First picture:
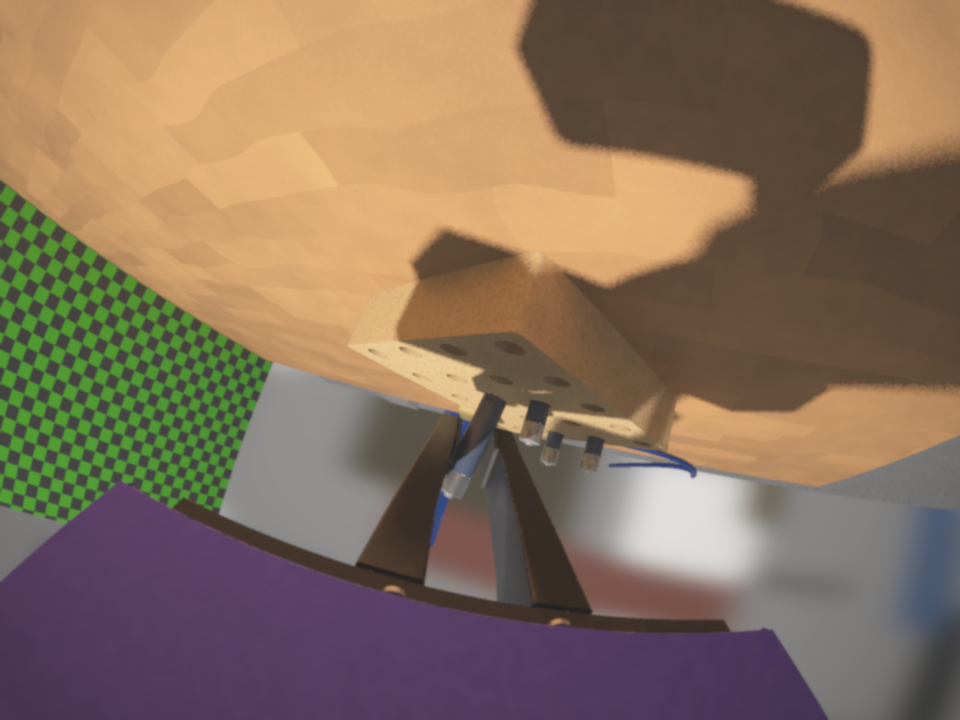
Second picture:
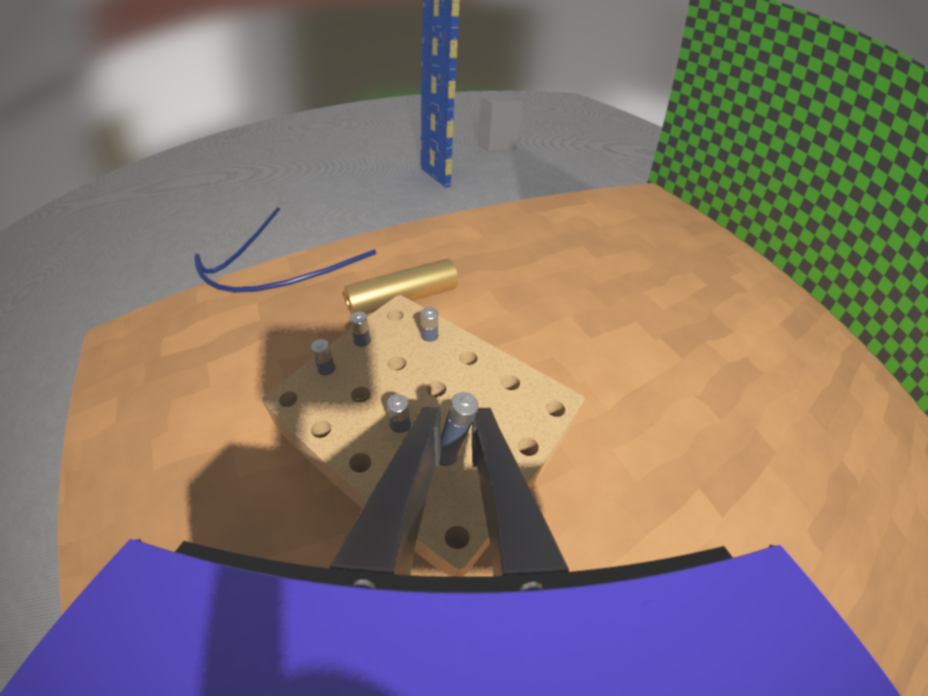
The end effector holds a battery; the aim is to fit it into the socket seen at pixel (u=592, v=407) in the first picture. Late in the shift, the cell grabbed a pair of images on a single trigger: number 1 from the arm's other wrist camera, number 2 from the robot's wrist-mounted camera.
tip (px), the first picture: (495, 398)
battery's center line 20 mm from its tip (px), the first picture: (475, 441)
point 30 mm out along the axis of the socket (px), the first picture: (575, 474)
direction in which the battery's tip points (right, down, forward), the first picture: [0.43, -0.85, 0.31]
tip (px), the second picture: (446, 455)
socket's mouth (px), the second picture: (360, 462)
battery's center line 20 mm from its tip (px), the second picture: (454, 434)
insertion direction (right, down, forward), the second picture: [-0.05, 0.69, 0.72]
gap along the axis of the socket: 9.5 mm
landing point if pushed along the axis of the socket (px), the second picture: (446, 464)
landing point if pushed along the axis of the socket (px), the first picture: (502, 377)

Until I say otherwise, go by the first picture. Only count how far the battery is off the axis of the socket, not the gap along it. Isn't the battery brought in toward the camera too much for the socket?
Yes

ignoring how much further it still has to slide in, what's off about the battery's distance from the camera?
it's too close

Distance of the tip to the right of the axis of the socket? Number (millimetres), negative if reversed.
-41.2

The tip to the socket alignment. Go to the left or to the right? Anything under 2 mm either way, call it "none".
right

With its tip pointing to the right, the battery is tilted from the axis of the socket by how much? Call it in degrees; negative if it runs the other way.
8

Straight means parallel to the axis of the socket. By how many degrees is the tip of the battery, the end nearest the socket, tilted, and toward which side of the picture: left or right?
8° to the right

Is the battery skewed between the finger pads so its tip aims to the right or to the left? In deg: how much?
11° right

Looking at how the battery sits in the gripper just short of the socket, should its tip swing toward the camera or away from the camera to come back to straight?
Its tip should swing 3° toward the camera.

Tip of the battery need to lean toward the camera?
Yes

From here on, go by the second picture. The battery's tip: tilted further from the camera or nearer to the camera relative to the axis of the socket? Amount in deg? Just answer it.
3° further

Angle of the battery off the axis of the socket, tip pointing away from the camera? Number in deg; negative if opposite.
3
